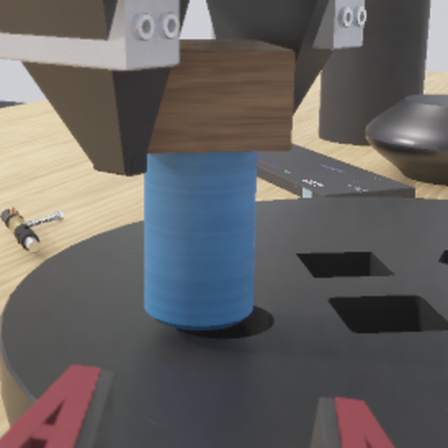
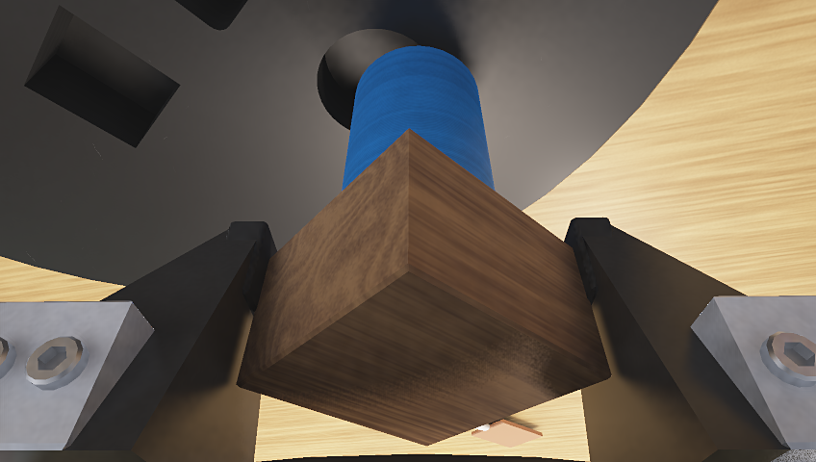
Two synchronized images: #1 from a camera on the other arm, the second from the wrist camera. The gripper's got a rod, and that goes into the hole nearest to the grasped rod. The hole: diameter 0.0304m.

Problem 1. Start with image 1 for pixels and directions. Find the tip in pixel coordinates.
(198, 313)

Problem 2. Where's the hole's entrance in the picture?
(221, 318)

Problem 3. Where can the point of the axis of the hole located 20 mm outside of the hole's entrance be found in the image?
(222, 252)

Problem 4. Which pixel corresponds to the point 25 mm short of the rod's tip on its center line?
(199, 226)

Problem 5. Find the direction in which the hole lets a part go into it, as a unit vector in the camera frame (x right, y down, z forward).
[-0.02, 0.96, 0.29]

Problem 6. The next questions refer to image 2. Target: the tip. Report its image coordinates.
(416, 100)

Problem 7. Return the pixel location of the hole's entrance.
(377, 88)

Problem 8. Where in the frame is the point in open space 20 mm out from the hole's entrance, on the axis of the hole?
(373, 136)

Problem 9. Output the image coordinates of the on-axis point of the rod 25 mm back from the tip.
(417, 166)

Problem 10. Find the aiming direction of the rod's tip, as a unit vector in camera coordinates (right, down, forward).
[0.01, -0.74, 0.67]

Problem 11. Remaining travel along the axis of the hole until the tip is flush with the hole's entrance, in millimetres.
4.4 mm

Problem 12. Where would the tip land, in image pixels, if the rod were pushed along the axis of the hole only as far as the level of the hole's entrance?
(416, 90)

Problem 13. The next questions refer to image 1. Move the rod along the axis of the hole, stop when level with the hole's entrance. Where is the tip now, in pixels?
(198, 328)

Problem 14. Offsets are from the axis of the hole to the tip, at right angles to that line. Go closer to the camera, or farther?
Farther.

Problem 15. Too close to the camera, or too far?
Too close.

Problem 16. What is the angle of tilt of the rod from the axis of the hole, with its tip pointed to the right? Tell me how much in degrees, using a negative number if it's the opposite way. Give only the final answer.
0

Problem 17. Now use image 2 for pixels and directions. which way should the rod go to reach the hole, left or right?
left

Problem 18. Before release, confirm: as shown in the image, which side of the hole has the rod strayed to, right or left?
Right
